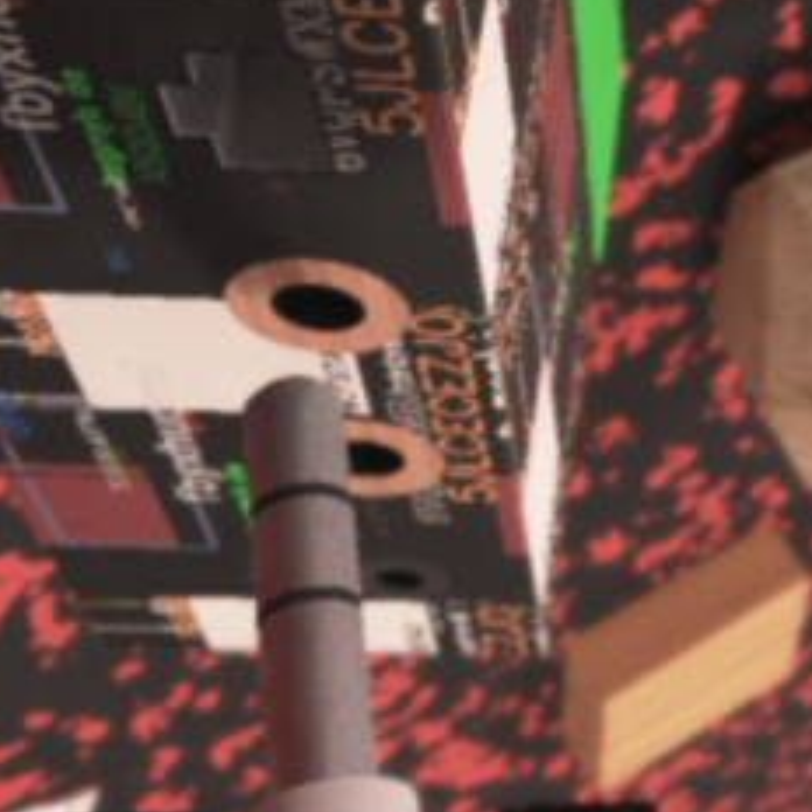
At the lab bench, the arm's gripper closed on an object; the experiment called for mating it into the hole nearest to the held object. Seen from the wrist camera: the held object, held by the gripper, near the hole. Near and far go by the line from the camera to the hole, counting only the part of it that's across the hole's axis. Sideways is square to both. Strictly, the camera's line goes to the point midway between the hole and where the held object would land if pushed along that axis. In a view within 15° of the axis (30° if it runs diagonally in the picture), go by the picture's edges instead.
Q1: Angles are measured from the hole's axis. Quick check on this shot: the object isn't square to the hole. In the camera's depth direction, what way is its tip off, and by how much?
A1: Away from the camera, 7°
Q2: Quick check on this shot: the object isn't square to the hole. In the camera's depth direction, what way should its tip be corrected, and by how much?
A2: Toward the camera, 7°
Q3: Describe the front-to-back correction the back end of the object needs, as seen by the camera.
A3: Leaning away from the camera
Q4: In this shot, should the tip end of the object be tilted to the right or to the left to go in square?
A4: It should be tilted to the right.
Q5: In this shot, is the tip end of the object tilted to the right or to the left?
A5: It's tilted to the left.
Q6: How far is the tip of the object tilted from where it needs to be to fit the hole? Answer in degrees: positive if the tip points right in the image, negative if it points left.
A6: -14°
